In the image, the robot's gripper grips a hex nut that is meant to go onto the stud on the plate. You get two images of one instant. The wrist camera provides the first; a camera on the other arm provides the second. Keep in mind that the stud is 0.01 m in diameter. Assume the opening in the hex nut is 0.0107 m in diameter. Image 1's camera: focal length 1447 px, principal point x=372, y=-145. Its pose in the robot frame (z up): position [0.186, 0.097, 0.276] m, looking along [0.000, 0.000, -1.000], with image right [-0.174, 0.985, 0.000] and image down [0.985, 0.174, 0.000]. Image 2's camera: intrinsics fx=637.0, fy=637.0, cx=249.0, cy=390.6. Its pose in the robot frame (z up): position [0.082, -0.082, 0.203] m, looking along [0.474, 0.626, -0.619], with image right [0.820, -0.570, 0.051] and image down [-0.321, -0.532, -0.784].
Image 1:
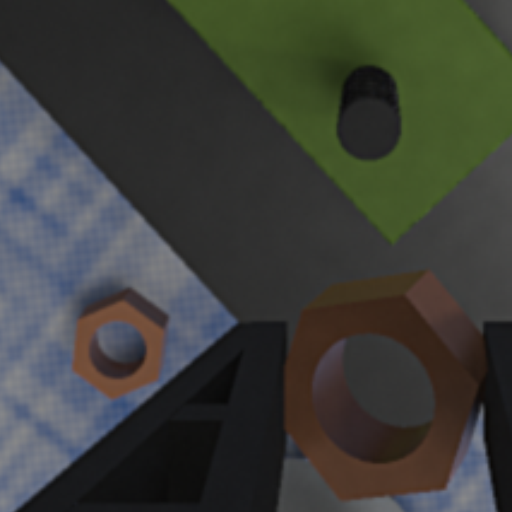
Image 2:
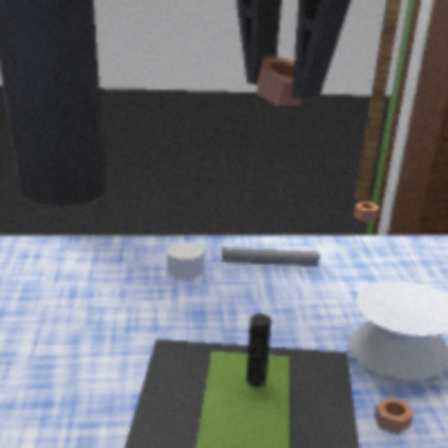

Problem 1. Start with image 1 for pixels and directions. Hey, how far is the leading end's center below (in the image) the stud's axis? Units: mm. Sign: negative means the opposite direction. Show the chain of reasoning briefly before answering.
Leading end at x=399, y=366, stud at x=369, y=129
Gap along the axis ≈ 89.3 mm
Pushed straight on, it lands at x=388, y=156
Its miss has a component of 27.4 px toward the bottom of the picture
Scale that way ≈ 6.66 px/mm
Offset = 27.4 / 6.66 = 4.1 mm
Final answer: +4.1
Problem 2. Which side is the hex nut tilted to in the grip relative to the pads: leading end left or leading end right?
right
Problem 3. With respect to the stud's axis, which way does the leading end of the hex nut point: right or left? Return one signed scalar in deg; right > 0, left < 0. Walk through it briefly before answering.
Leading end at x=399, y=366
10 mm back along its center line: x=367, y=404
If it were straight, that would be at x=401, y=409
The difference has a component of 34.4 px left
At about 12.15 px/mm, that's 34.4 / 12.15 = 2.8 mm
Its tail end leans asin(2.8 / 10) = 16° that way, so its leading end points right
Final answer: +16
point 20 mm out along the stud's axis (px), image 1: x=368, y=157
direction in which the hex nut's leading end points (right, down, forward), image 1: [0.28, 0.02, 0.96]
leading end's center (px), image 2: x=278, y=93
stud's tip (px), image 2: x=260, y=318
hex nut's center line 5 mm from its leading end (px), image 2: x=282, y=79
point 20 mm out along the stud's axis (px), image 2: x=263, y=277
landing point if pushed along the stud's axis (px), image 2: x=262, y=313
